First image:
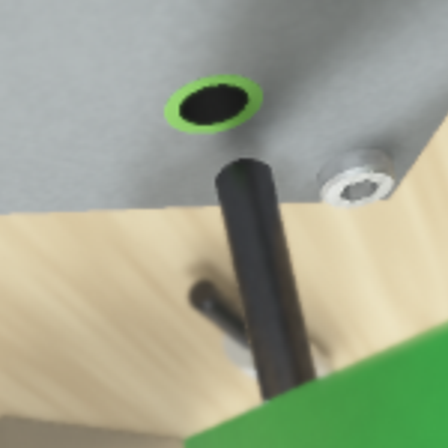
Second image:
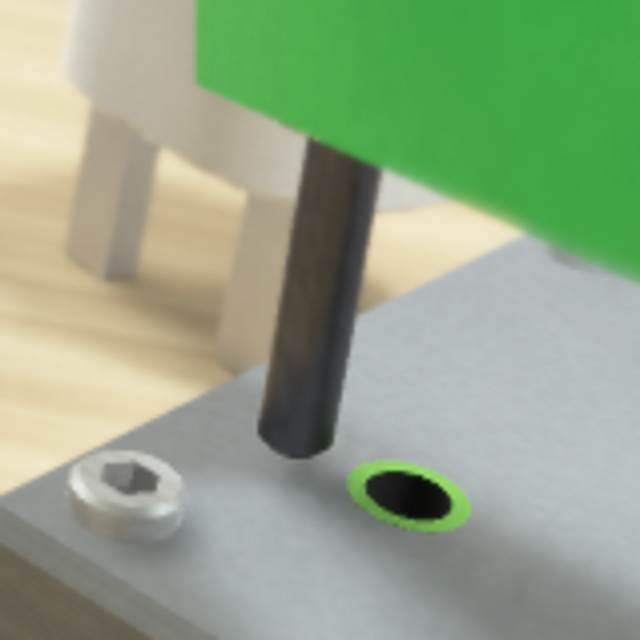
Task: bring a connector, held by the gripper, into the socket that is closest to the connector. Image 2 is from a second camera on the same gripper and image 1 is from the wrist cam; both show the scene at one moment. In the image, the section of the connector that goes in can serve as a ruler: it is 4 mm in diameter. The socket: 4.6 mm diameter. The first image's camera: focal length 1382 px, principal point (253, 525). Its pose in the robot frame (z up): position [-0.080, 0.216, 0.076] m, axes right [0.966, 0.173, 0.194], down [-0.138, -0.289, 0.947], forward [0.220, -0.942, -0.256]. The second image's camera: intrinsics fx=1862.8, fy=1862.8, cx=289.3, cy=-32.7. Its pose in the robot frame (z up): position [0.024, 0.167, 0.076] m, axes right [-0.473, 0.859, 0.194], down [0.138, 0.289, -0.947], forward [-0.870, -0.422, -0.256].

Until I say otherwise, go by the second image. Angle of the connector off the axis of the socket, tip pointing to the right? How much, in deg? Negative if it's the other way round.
2
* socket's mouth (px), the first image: (213, 104)
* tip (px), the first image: (241, 168)
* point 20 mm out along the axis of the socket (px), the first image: (275, 391)
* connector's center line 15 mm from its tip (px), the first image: (285, 372)
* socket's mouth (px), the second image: (408, 495)
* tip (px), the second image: (293, 445)
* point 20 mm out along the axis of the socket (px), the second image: (495, 136)
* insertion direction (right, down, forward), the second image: [-0.19, 0.95, 0.26]
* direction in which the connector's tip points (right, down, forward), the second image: [-0.16, 0.96, 0.25]
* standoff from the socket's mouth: 1.4 mm
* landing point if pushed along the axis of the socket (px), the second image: (288, 469)
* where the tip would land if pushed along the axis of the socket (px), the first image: (237, 150)
